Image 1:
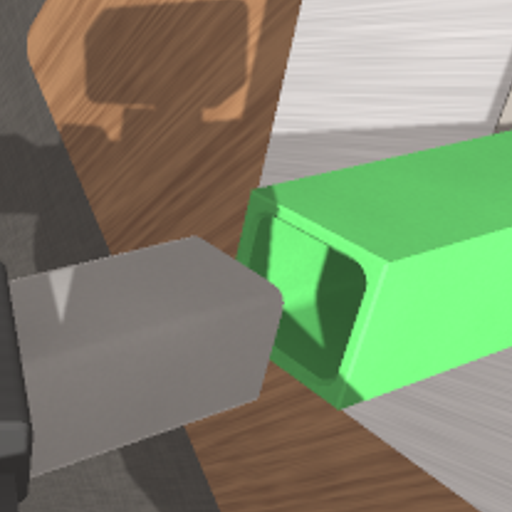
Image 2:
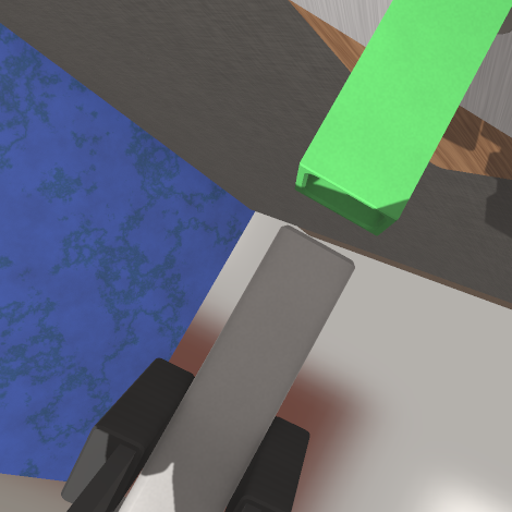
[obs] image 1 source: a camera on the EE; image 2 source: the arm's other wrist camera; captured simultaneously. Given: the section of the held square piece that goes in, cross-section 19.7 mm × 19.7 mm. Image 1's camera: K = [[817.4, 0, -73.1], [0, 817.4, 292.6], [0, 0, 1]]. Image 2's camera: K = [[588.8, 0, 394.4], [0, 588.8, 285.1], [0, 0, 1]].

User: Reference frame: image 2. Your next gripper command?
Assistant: It's lined up and straight, so slide it straight in.
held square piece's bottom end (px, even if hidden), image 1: (227, 315)
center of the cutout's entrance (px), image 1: (292, 297)
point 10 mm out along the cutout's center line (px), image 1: (242, 312)
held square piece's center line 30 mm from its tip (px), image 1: (56, 365)
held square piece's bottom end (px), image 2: (318, 247)
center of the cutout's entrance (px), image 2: (342, 204)
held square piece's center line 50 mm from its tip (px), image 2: (215, 432)
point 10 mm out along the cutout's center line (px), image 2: (322, 238)
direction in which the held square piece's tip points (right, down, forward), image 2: [0.46, -0.87, 0.16]
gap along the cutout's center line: 13 mm
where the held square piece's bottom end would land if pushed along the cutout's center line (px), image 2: (342, 204)
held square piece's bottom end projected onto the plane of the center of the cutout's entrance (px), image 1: (290, 297)
